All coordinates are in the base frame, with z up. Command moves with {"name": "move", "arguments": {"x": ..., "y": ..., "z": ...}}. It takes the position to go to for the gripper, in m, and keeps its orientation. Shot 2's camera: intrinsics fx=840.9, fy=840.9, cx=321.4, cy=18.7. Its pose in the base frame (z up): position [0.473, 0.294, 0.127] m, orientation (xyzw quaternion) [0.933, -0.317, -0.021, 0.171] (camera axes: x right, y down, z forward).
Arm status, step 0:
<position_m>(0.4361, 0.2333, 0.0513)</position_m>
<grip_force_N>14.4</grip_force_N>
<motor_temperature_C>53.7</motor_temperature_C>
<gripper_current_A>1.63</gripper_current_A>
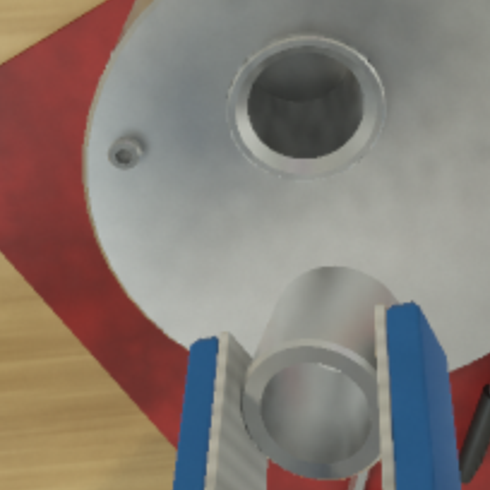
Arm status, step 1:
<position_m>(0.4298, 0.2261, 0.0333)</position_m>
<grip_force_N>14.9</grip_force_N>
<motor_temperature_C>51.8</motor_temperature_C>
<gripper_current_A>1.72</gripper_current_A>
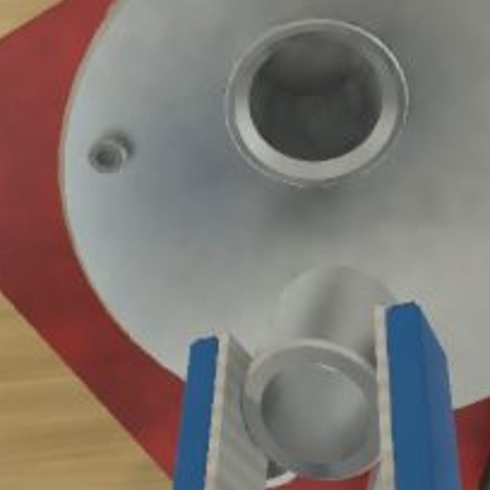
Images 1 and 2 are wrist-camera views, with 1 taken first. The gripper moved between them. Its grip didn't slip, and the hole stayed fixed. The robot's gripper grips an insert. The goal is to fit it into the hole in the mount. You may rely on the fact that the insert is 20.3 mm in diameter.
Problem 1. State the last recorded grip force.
14.9 N

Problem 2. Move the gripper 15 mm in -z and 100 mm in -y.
{"name": "move", "arguments": {"x": 0.4298, "y": 0.1261, "z": 0.0183}}

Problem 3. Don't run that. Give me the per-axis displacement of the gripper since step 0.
(-0.0063, -0.0072, -0.0180)
